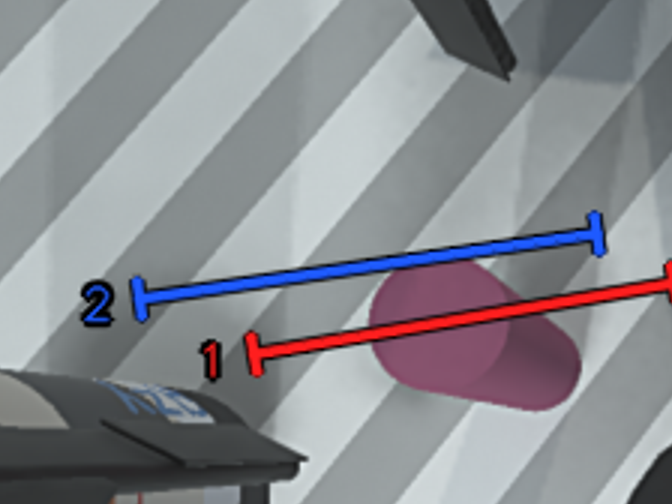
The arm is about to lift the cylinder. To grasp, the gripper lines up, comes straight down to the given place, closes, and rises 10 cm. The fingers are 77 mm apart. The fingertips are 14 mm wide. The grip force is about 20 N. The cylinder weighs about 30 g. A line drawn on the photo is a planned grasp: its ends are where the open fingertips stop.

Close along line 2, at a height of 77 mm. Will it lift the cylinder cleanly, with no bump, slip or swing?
No
